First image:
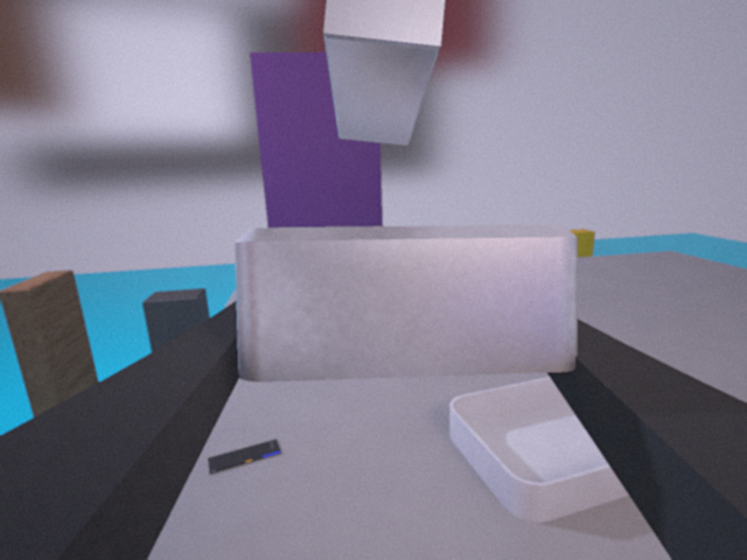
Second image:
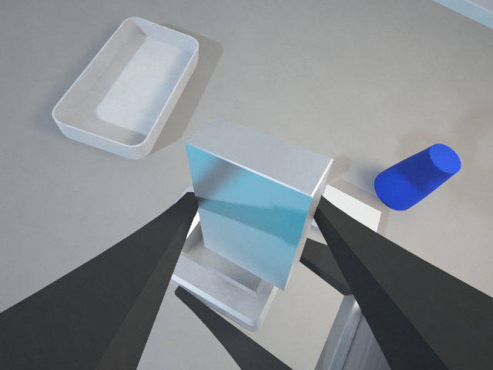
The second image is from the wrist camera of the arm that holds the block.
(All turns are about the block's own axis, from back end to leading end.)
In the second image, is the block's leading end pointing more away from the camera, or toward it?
Away
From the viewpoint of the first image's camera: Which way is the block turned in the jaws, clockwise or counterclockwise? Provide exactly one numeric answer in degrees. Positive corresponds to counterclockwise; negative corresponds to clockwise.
+30
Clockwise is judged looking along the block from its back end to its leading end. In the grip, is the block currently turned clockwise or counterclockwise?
Clockwise
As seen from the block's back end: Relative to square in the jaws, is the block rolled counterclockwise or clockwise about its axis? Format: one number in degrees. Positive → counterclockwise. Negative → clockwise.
-30
